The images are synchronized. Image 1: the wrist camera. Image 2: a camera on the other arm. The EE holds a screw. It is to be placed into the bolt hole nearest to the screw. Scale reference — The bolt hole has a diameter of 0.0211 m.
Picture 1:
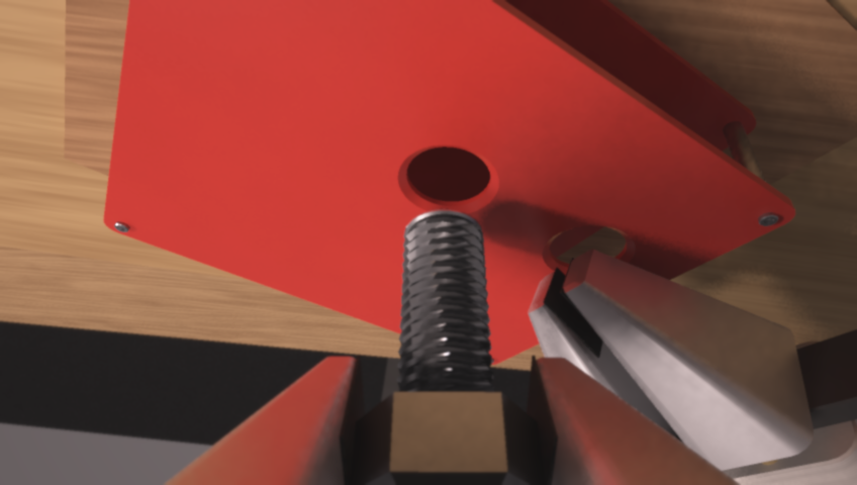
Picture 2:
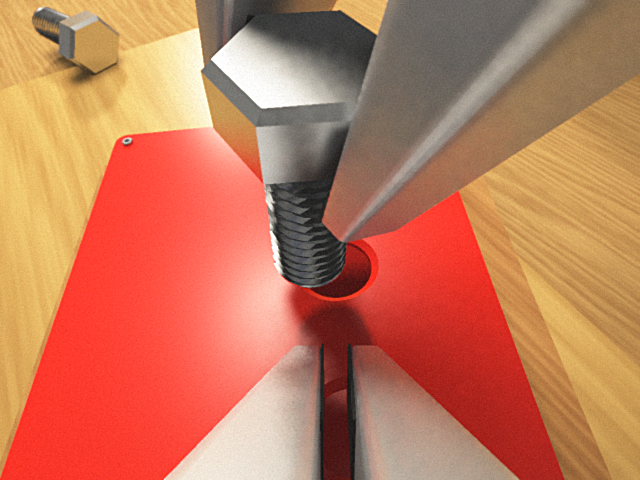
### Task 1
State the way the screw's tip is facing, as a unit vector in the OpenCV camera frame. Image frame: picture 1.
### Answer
[0.01, -0.79, 0.62]
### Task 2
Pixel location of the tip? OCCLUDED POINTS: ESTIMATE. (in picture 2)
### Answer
(310, 259)
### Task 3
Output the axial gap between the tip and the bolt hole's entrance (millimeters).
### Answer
9
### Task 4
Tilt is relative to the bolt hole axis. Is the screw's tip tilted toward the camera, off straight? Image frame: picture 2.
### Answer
No.
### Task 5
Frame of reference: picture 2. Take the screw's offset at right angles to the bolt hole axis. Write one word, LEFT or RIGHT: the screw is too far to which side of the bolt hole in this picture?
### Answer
LEFT
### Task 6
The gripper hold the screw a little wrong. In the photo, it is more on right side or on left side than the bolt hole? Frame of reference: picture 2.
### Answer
Left side
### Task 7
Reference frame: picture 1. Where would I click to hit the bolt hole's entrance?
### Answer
(447, 182)
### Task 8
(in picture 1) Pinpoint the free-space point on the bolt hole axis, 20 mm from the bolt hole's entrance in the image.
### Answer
(441, 247)
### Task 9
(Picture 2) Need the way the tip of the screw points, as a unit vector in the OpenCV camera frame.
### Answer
[0.00, 0.59, 0.80]
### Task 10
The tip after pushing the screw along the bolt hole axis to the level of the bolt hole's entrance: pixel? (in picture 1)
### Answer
(446, 204)
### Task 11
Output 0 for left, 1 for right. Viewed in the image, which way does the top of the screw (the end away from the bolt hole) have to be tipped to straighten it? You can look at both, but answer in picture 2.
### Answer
0
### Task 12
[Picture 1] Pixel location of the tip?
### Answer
(443, 232)
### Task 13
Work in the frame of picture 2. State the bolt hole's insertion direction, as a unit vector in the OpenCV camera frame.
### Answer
[0.07, 0.64, 0.77]
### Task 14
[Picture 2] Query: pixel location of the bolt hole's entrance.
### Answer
(336, 264)
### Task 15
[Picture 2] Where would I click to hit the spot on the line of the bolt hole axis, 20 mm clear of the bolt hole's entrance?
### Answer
(332, 219)
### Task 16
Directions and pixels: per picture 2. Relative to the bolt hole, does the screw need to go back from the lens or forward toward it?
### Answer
Back from the lens, 4 mm.
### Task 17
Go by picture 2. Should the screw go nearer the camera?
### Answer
No
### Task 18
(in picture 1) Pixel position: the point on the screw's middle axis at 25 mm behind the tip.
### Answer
(444, 321)
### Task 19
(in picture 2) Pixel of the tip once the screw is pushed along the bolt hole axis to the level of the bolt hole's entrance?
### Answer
(313, 278)
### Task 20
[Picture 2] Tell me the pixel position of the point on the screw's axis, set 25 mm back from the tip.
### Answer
(308, 198)
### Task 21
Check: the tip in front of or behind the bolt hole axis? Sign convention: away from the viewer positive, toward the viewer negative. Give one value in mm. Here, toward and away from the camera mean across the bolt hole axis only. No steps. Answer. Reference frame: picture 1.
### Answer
8
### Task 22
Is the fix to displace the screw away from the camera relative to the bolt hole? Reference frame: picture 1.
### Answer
No
